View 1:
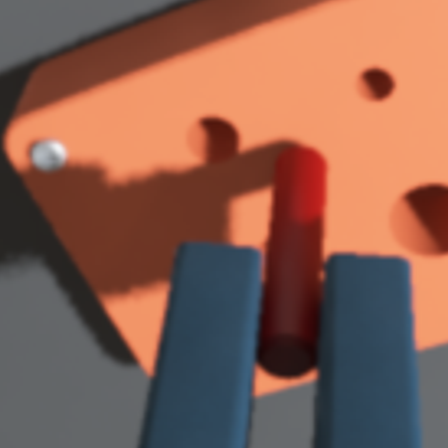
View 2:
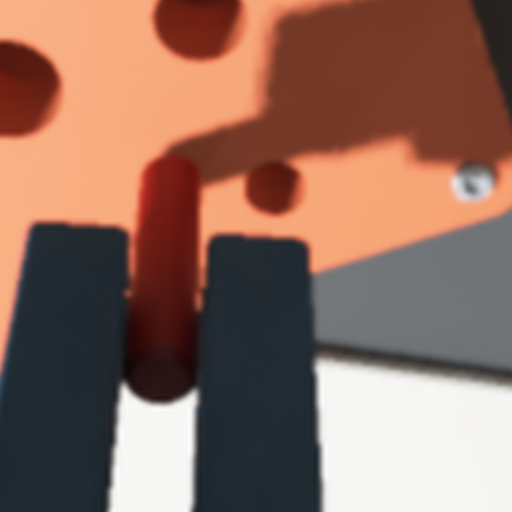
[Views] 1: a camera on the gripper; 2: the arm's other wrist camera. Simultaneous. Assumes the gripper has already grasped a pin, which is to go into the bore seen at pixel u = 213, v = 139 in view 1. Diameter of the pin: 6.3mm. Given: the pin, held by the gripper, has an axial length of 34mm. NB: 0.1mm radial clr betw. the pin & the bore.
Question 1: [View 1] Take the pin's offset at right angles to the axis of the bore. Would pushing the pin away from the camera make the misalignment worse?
Yes

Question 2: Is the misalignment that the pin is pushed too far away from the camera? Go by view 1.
Yes

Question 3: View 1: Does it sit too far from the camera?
Yes.

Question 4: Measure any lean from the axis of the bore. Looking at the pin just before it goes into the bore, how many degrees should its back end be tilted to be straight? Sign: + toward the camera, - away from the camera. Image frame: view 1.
+2°

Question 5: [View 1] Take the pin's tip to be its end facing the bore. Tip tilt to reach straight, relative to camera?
2° away from the camera.

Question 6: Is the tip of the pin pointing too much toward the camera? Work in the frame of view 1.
Yes

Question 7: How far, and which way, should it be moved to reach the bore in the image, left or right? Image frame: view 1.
10.7 mm left
